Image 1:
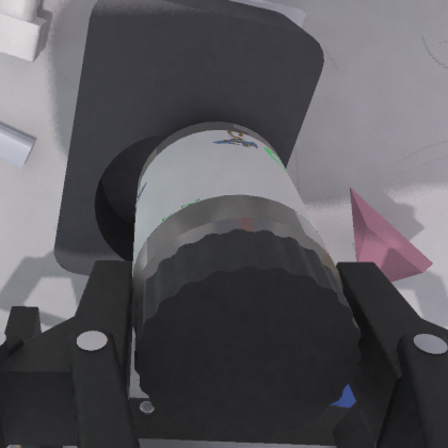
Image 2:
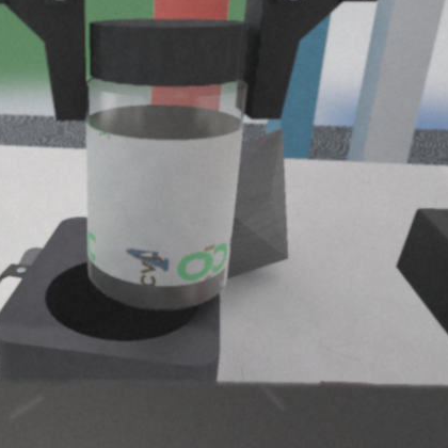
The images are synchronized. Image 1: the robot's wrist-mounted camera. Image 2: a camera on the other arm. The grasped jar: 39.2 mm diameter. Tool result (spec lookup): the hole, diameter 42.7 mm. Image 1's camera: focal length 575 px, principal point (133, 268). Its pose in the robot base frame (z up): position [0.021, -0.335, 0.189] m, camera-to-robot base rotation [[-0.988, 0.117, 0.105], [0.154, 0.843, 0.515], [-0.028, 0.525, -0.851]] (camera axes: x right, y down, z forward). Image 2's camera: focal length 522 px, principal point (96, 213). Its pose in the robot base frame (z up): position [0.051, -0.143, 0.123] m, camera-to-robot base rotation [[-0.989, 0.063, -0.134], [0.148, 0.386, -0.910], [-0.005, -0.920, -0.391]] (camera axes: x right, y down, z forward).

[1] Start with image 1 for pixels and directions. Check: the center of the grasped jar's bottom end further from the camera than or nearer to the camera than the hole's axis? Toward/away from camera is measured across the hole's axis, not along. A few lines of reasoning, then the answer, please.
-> Image 1: leading end at (210, 191), hole at (171, 208)
Image 2: leading end at (156, 276), hole at (121, 294)
Let g be the gap along the axis, d the offset away from image 1's camera, and s the offset to the right in image 1
s ≈ 11.1 mm
In image 1 it looks -3.8 mm out along the axis: 0.44 g + 0.9 d - 0.07 s = -3.8
In image 2 it looks 5.3 mm out along the axis: 0.85 g - 0.51 d + 0.12 s = 5.3
Solving: g = 2.1 mm, d = -4.4 mm
Final answer: nearer

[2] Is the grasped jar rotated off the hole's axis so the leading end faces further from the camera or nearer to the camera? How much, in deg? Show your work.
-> If it were straight, the grasped jar would be seen about 25° from end-on
It's seen about 25° from end-on
Its rear end leans 25 - 25 = 0°
Final answer: 0°

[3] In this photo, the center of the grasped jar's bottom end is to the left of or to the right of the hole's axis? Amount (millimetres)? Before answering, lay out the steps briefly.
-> Leading end at (210, 191), hole at (171, 208)
Gap along the axis ≈ 2.1 mm
Pushed straight in, it lands at (209, 188)
Its miss has a component of 40.7 px to the right
Scale that way ≈ 3.68 px/mm
Offset = 40.7 / 3.68 = 11.1 mm
Final answer: right, 11.1 mm

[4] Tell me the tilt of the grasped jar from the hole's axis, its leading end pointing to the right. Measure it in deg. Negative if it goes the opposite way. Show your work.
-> Leading end at (210, 191)
50 mm back along its center line: (232, 298)
If it were straight, that would be at (232, 298)
The difference has a component of 0.0 px to the left
At about 5.24 px/mm, that's 0.0 / 5.24 = 0.0 mm
Its rear end leans asin(0.0 / 50) = 0° that way
Final answer: 0
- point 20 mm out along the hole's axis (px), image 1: (173, 244)
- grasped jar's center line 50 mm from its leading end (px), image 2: (164, 101)
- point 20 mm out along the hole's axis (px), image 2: (122, 228)
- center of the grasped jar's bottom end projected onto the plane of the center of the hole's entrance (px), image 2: (156, 282)
